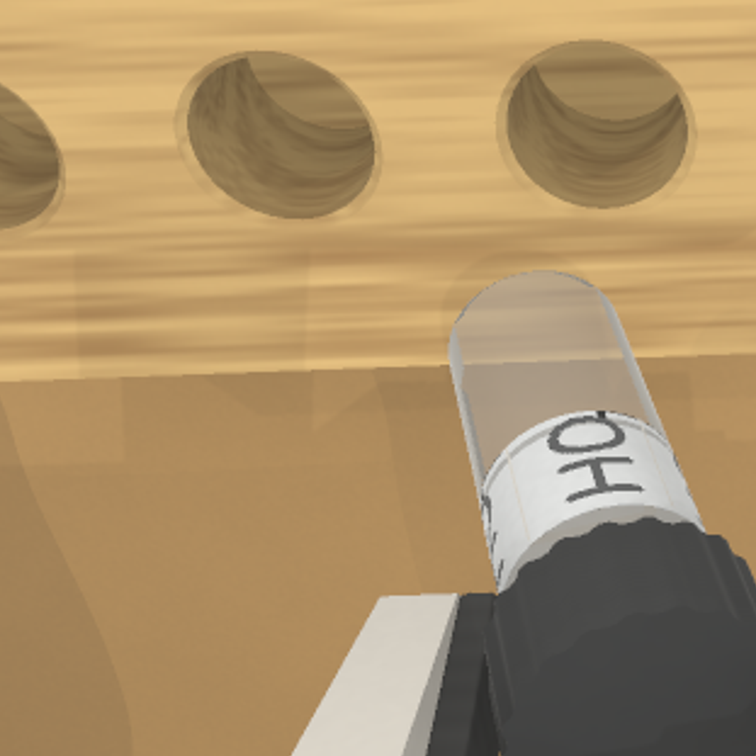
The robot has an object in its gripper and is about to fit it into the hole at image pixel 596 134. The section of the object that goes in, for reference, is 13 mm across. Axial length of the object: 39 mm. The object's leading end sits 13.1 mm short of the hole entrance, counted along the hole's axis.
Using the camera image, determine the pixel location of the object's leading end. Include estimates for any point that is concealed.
[534, 338]
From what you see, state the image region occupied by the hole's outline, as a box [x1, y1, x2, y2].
[505, 49, 687, 212]
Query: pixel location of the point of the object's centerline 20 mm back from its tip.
[584, 501]
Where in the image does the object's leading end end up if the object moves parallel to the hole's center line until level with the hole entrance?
[552, 249]
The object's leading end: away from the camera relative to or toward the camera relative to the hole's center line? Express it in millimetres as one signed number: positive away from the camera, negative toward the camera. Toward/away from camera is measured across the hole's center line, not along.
11
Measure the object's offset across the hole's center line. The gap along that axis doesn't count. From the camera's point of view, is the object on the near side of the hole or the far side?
The far side.
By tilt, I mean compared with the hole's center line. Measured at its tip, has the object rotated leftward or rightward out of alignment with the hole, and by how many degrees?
Leftward, 15°
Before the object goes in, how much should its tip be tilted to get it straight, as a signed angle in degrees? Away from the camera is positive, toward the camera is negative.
-5°
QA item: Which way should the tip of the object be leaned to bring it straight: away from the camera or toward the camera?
The tip should be leaned 5° toward the camera.
